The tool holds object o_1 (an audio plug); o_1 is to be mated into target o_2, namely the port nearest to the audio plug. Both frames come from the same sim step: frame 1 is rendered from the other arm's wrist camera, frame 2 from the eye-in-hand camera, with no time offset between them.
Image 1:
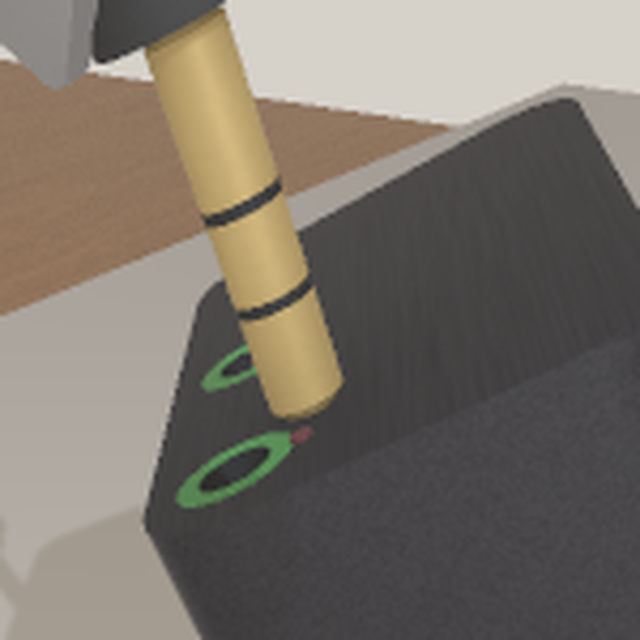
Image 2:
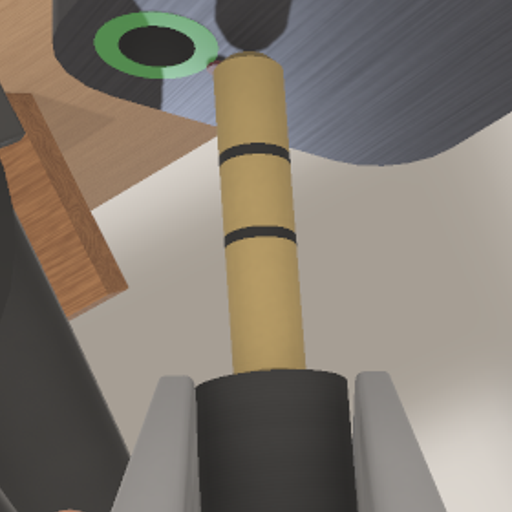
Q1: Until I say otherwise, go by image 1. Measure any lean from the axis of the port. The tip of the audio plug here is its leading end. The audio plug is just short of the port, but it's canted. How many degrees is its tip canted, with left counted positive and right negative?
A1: +4°

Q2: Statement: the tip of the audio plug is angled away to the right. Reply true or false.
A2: false

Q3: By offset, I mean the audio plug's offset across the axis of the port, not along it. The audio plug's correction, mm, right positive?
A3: -7.8 mm

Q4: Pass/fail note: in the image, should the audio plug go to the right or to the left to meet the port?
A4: To the left

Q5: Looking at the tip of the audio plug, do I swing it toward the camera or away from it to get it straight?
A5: Toward

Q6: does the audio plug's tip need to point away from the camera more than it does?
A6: no

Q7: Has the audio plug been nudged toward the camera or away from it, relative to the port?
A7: Away from it

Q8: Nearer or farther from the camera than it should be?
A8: farther
